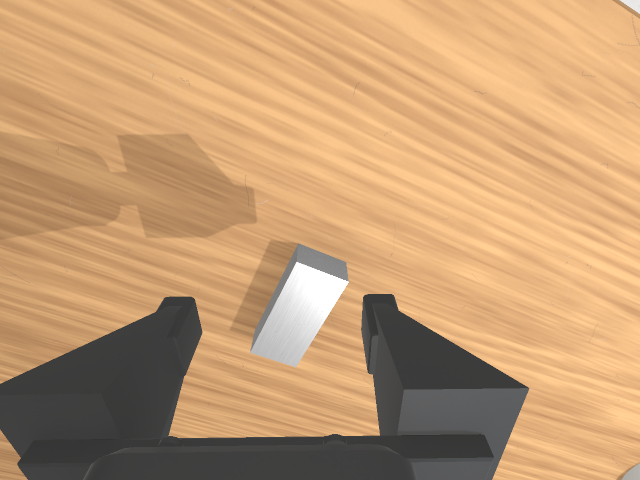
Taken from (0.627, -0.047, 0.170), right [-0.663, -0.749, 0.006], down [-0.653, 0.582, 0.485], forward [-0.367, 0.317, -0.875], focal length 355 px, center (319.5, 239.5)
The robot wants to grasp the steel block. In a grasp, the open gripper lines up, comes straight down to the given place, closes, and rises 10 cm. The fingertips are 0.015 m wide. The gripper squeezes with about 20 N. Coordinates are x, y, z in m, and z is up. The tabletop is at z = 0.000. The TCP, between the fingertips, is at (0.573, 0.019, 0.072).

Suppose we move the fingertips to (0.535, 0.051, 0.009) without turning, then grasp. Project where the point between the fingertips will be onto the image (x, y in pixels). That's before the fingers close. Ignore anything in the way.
(297, 307)

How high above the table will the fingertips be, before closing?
0.009 m

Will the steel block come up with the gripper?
Yes.
